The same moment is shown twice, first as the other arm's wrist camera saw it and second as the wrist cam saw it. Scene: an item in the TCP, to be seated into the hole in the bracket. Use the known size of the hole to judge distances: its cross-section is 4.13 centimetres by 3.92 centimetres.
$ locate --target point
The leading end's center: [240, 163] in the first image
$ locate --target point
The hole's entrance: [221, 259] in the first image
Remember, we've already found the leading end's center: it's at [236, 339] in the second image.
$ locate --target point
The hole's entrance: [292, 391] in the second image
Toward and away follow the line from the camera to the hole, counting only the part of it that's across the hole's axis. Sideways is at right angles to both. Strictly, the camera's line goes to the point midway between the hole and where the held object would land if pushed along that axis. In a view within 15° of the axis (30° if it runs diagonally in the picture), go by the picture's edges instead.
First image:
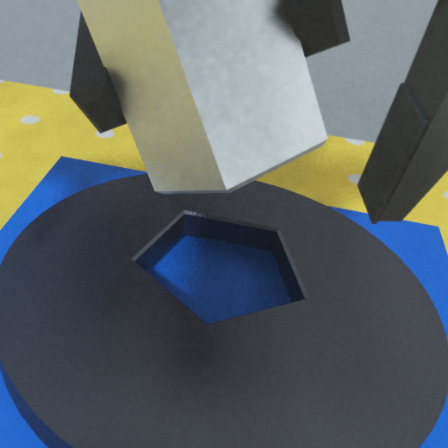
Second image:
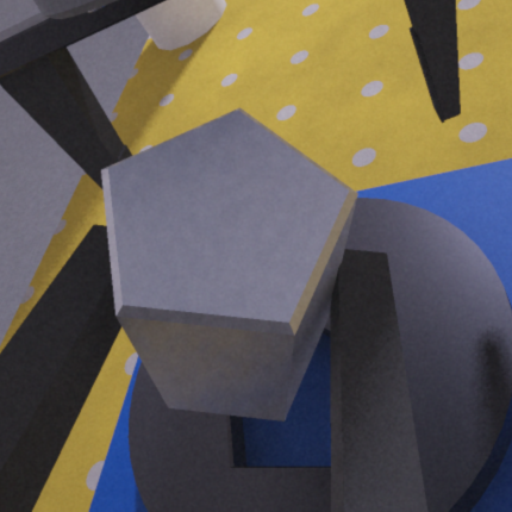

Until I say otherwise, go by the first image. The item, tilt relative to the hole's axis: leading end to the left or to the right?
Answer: right

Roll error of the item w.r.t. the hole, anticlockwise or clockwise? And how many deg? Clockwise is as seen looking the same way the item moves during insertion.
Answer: 1 deg anticlockwise

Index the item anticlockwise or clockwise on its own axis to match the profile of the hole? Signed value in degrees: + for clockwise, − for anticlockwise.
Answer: +1

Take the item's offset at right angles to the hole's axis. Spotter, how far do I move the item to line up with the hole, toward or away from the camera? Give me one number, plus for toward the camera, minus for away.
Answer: +1.2 mm

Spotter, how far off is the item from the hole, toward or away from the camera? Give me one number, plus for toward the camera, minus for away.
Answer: -1.2 mm

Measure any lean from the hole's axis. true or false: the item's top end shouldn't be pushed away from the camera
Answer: true
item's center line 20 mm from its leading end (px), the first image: [209, 75]
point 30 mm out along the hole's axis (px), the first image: [242, 153]
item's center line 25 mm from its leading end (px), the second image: [231, 293]
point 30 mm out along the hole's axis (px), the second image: [230, 327]
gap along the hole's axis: 26.9 mm
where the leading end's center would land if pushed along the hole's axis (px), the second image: [291, 395]
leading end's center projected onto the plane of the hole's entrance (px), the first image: [221, 256]

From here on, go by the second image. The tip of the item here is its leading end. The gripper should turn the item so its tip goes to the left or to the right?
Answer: So the tip goes to the right.

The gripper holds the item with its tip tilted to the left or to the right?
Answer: The tip is tilted to the left.

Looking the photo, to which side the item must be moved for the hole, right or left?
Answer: Right

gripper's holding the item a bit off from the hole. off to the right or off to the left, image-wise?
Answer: to the left
